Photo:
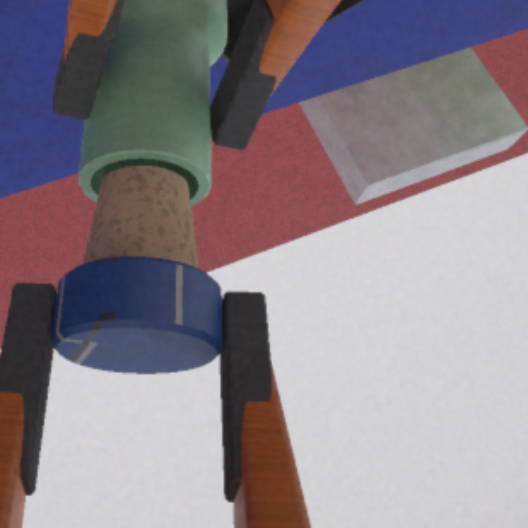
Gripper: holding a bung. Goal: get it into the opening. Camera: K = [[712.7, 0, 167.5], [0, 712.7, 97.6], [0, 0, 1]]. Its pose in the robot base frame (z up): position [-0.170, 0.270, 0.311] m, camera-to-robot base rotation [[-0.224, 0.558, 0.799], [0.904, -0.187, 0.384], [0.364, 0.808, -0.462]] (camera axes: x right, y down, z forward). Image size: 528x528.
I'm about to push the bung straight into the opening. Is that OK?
Yes. It's lined up and straight, so push it straight in.

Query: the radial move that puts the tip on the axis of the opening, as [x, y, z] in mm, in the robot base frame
[0.0, 0.0, 0.0]

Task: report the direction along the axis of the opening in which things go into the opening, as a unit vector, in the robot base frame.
[0.00, 0.40, -0.92]
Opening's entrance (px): (144, 185)
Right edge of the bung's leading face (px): (188, 189)
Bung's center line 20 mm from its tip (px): (140, 283)
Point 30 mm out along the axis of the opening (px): (137, 335)
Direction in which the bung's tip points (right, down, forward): [0.02, -0.82, 0.58]
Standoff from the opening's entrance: 0.3 mm
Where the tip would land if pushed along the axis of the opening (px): (144, 185)
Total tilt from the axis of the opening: 0°
